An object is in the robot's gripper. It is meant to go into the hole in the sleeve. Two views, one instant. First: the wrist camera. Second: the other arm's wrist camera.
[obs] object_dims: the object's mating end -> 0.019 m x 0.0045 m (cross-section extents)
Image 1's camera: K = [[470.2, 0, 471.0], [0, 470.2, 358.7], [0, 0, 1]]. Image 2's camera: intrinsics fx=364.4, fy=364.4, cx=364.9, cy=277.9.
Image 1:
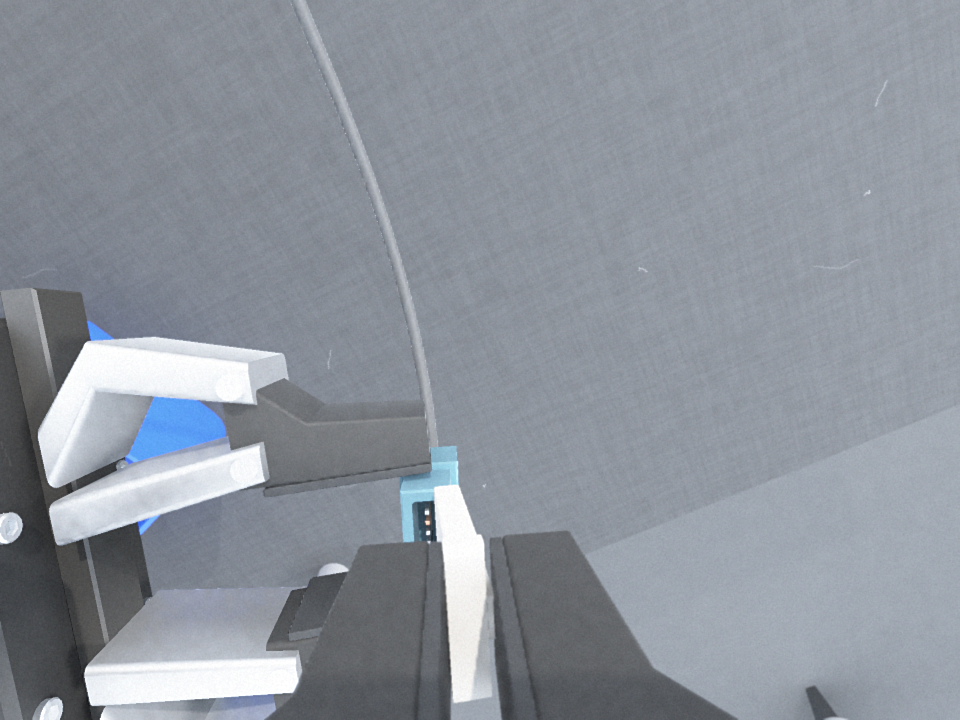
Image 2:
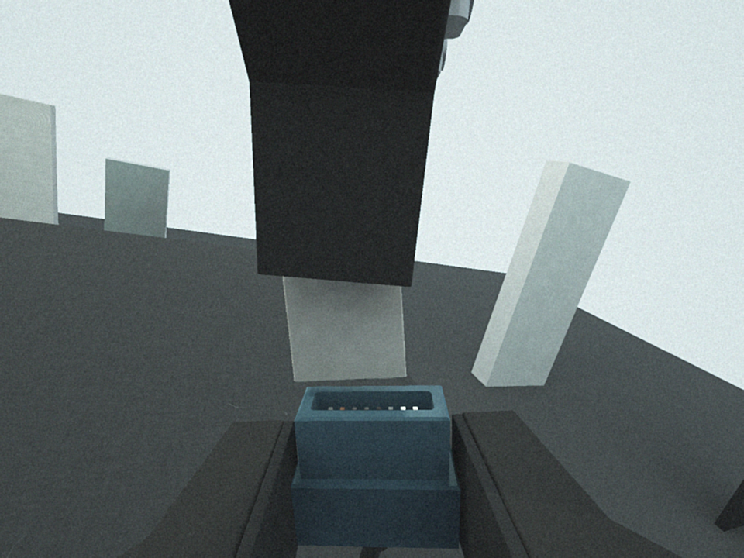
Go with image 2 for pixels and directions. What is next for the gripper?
Swing the object's rear end 6° toward the camera, pivoting on its leading end. Shift the object 3.3 mm right and 4.4 mm toward the camera. Then push it straight in.
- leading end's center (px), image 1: [449, 536]
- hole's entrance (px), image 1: [428, 552]
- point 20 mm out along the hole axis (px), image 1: [422, 620]
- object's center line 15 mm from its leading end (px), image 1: [458, 578]
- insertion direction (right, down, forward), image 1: [-0.04, -0.09, 1.00]
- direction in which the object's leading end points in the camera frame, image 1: [-0.14, -0.05, 0.99]
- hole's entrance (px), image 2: [372, 400]
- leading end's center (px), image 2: [350, 375]
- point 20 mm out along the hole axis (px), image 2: [366, 283]
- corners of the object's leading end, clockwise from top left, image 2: [300, 371], [405, 367], [406, 378], [293, 383]
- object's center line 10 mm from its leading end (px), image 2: [346, 319]
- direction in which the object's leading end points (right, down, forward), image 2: [0.07, 0.98, 0.17]
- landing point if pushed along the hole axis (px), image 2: [351, 386]
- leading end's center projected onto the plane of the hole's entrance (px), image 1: [449, 531]
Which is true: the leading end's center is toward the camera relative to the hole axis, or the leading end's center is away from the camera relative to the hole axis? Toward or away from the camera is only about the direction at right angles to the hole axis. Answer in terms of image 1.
toward
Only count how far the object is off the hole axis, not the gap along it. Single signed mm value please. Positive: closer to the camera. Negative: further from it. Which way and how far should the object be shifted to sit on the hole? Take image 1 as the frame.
-4.2
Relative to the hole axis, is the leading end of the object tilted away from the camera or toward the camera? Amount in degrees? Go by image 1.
away, 3°
